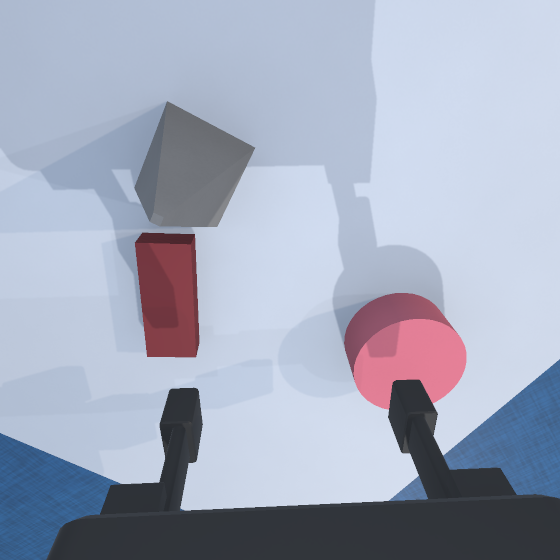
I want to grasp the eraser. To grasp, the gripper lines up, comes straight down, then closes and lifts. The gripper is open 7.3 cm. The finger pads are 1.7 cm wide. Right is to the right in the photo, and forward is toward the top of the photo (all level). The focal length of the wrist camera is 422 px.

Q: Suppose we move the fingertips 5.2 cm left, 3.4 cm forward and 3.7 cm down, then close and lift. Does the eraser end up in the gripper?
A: Yes.
